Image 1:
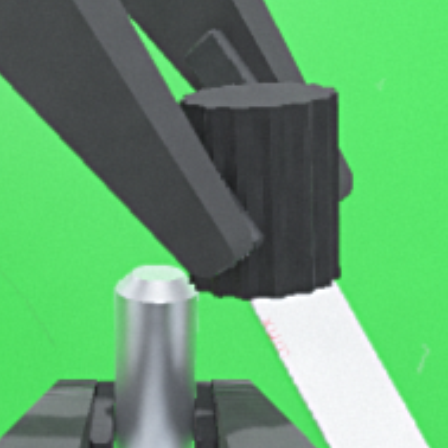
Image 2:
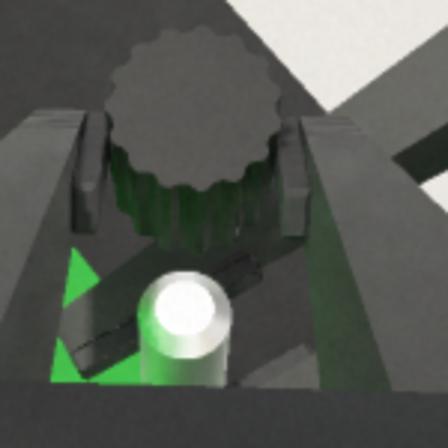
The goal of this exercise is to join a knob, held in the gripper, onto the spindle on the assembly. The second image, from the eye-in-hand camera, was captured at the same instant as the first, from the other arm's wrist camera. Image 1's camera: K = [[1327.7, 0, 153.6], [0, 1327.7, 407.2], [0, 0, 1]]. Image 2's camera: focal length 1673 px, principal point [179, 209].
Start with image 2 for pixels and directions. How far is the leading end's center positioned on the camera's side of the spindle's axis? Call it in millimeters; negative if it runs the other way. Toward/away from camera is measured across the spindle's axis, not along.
-13
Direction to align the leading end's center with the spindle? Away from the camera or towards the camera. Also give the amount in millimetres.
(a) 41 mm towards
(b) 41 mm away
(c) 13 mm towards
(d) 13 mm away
c
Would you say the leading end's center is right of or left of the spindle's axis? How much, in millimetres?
0 mm
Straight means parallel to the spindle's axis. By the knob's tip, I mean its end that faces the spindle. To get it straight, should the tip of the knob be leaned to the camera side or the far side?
Lean it 5° to the camera side.
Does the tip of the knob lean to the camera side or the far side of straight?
It leans to the far side, by 5°.
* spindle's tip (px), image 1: [157, 272]
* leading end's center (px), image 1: [264, 278]
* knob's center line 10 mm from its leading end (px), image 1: [261, 179]
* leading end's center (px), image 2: [191, 178]
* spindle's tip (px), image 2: [184, 308]
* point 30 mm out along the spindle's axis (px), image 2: [187, 171]
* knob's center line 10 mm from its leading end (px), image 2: [192, 141]
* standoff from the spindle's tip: 2 mm
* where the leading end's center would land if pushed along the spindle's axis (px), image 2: [191, 186]
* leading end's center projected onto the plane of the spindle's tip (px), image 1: [263, 296]
